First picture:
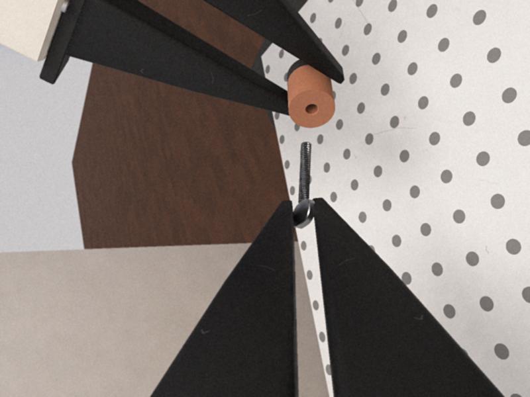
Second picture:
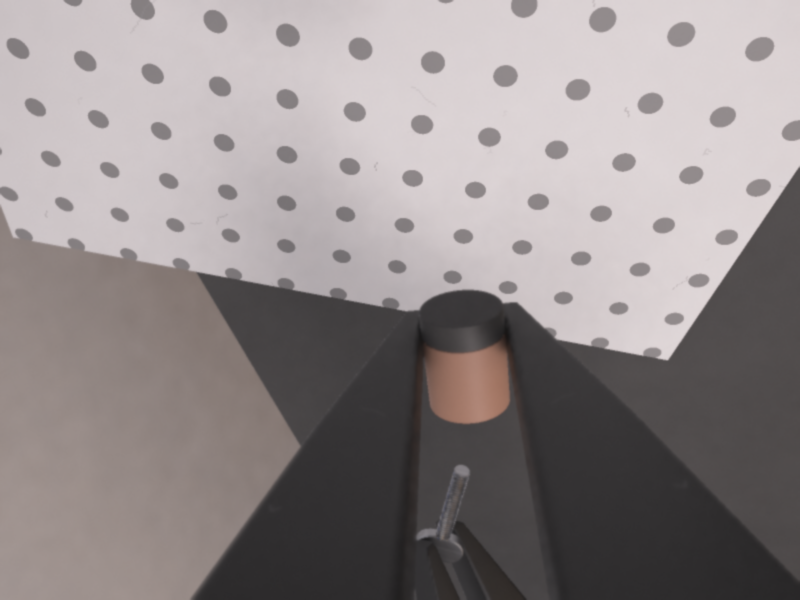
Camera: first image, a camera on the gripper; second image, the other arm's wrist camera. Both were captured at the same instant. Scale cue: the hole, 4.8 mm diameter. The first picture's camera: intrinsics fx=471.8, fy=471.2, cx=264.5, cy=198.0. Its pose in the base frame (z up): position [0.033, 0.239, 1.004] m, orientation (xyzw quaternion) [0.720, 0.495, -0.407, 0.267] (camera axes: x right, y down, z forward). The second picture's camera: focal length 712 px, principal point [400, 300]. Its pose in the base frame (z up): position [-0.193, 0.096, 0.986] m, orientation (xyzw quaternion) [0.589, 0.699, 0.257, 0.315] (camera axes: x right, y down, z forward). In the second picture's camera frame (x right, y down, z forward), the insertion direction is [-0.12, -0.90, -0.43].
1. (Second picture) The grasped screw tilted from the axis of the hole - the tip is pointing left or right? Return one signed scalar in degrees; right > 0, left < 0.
+17
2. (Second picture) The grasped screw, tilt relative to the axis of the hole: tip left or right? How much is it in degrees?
17° right
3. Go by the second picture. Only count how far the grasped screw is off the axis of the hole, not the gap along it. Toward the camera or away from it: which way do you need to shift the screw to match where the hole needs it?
Away
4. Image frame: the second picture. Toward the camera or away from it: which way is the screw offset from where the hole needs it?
Toward
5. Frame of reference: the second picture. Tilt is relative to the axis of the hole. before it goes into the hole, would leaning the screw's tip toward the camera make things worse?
yes
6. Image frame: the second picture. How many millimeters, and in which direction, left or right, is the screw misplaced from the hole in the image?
3.4 mm, left
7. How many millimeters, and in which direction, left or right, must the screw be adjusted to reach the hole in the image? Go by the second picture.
3.4 mm, right
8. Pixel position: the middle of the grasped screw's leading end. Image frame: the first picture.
[306, 144]
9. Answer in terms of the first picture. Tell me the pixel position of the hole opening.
[311, 109]
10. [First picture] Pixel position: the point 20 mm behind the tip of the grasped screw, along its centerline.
[304, 192]
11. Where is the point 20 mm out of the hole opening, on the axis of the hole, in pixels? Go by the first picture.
[315, 142]
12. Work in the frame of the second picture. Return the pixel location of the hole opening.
[469, 399]
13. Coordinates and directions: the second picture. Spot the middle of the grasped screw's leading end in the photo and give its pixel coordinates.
[462, 470]
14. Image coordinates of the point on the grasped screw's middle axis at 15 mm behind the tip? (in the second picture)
[449, 512]
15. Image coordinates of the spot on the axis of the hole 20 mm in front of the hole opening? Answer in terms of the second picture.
[476, 468]
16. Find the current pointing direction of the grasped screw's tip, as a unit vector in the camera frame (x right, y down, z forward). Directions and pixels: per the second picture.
[0.17, -0.83, -0.53]
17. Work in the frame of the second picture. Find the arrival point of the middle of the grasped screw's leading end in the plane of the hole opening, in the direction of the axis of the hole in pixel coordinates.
[455, 404]
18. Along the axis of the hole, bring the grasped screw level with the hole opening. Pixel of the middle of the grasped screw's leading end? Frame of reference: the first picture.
[303, 113]
